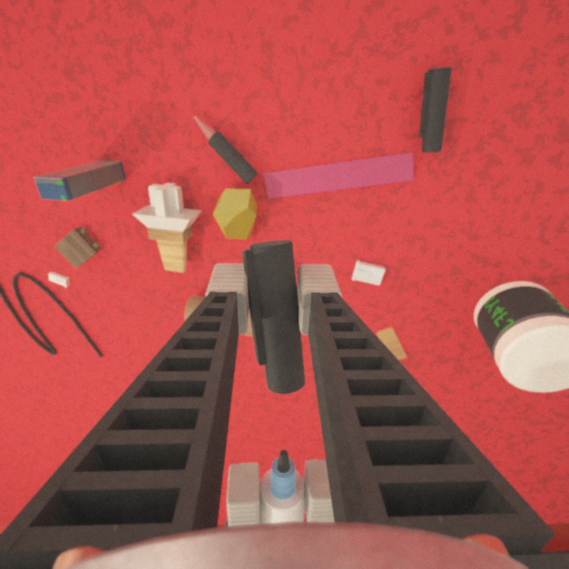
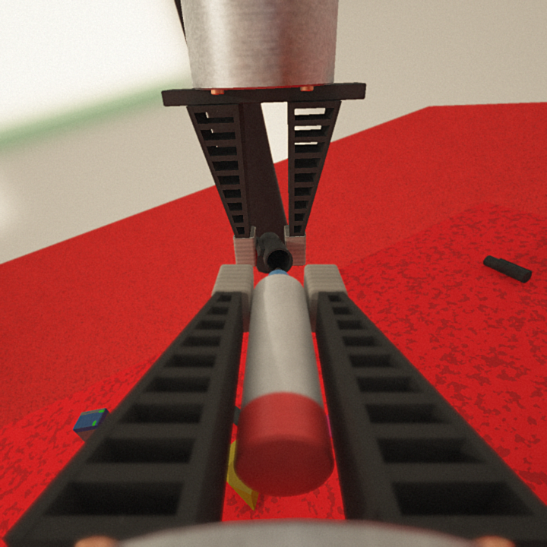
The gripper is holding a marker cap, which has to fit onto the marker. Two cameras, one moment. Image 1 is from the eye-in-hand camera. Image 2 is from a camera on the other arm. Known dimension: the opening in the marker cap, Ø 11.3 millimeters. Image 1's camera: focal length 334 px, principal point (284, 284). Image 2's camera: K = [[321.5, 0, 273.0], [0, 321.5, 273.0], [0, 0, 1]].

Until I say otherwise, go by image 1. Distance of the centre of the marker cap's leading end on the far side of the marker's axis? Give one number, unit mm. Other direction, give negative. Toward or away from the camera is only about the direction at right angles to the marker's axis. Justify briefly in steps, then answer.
Image 1: leading end at (286, 383), marker at (283, 452)
Image 2: leading end at (279, 261), marker at (278, 271)
Let g be the gap along the axis, d the offset away from image 1's camera, and s the offset to the right in image 1
s ≈ 0.0 mm
In image 1 it looks 21.3 mm out along the axis: 0.61 g + 0.79 d = 21.3
In image 2 it looks 4.4 mm out along the axis: 0.46 g - 0.89 d + 0.06 s = 4.4
Solving: g = 24.8 mm, d = 7.8 mm
Answer: 7.8
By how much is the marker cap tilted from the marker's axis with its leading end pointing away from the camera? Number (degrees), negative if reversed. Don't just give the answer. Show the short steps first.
If it were straight, the marker cap would be seen about 48° from end-on
It's seen about 60° from end-on
Its tail end leans 60 - 48 = 12° away from the camera, so its leading end points towards the camera
Answer: -12
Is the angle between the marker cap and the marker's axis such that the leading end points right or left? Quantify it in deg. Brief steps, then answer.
Leading end at (286, 383)
30 mm back along its center line: (277, 300)
If it were straight, that would be at (288, 307)
The difference has a component of 12.0 px left
At about 3.18 px/mm, that's 12.0 / 3.18 = 3.8 mm
Its tail end leans asin(3.8 / 30) = 7° that way, so its leading end points right
Answer: 7 deg right
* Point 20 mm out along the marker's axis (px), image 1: (285, 411)
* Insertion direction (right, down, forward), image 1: [-0.02, 0.90, 0.43]
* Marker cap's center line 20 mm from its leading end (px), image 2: (274, 252)
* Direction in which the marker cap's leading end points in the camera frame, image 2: [0.11, 0.27, -0.96]
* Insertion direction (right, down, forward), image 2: [0.00, 0.47, -0.89]
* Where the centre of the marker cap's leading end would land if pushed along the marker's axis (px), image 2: (280, 288)
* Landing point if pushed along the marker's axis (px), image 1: (284, 434)
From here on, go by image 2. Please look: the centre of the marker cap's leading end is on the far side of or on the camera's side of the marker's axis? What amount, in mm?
7.8 mm to the far side
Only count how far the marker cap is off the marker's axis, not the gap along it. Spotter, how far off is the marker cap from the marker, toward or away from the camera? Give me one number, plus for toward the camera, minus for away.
-7.8 mm
